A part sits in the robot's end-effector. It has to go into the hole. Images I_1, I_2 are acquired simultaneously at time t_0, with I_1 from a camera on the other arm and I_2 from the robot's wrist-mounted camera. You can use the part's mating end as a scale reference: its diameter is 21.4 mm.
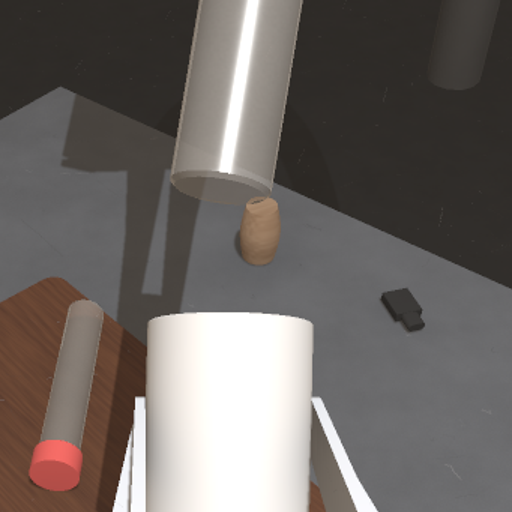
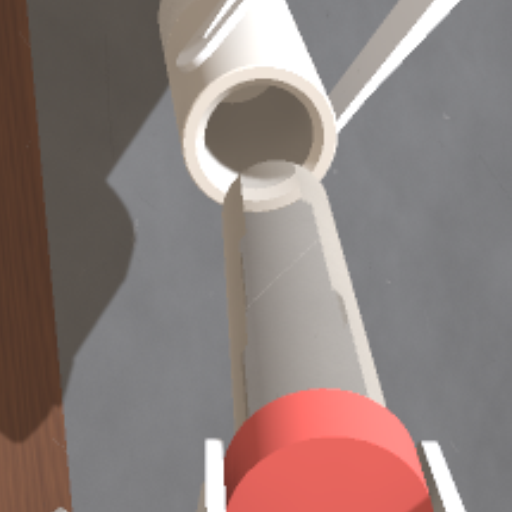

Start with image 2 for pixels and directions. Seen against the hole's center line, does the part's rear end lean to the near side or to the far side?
Near side
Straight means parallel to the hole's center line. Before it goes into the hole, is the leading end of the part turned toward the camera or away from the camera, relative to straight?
away
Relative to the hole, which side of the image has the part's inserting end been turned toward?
Right
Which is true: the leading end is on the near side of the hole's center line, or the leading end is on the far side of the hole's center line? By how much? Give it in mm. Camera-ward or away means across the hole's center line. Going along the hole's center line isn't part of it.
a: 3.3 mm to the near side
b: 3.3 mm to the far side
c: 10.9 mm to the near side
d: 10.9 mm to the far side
b
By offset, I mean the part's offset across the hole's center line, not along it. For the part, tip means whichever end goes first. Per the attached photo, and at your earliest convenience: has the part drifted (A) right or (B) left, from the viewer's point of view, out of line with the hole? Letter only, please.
B
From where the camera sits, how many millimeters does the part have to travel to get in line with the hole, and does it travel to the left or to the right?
1.2 mm, to the right
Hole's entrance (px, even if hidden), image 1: [229, 323]
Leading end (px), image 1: [219, 191]
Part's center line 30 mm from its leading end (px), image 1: [242, 51]
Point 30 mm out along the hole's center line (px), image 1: [233, 179]
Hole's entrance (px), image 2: [260, 141]
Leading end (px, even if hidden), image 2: [275, 211]
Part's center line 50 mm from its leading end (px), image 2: [291, 305]
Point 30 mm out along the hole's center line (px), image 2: [277, 199]
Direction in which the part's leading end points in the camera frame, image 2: [0.00, -0.45, 0.89]
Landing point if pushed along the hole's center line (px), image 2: [259, 156]
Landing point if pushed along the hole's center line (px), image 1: [216, 324]
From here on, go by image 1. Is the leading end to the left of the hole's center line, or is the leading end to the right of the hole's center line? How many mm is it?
Left, 2.7 mm
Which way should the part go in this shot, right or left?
It should go right.
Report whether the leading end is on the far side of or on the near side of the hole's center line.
Far side
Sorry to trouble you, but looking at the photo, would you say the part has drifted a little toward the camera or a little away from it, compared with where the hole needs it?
away
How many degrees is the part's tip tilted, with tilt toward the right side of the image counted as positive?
-8°
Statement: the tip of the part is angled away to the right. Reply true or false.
false
